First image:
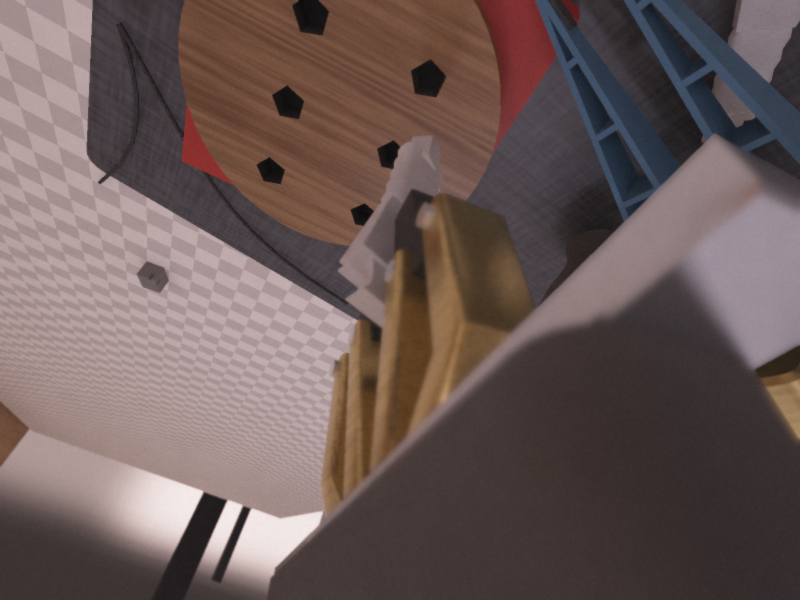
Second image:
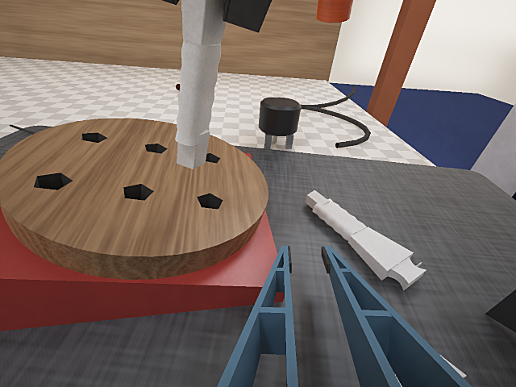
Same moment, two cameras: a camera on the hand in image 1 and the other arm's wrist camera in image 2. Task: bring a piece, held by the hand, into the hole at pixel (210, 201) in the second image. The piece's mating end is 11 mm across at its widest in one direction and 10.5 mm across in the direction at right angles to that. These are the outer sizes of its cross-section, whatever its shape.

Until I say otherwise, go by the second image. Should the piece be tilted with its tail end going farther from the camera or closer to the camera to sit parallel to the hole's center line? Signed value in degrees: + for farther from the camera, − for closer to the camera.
1
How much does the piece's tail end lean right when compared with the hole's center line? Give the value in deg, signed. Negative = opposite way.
-1
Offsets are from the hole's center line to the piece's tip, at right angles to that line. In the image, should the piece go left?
No
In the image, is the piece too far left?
Yes
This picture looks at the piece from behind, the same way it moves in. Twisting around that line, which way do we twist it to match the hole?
Counterclockwise.
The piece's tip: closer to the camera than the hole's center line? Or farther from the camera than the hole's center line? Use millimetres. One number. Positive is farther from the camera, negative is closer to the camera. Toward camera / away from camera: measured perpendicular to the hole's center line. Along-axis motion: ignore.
-9.0
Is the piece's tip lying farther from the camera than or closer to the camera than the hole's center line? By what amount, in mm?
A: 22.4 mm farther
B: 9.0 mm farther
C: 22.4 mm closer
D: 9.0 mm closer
D
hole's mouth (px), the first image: (427, 79)
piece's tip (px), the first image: (424, 148)
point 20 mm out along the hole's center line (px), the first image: (420, 99)
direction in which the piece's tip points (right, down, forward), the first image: [0.16, -0.70, 0.70]
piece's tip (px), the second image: (190, 161)
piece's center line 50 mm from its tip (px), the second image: (207, 7)
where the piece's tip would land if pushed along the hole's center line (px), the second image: (183, 209)
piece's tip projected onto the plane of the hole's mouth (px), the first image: (433, 120)
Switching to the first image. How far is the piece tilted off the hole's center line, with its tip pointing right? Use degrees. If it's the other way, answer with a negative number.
-1
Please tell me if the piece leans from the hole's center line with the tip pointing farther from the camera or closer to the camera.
closer
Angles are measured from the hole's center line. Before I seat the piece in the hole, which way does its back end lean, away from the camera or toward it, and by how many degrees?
Away from the camera, by 2 degrees.
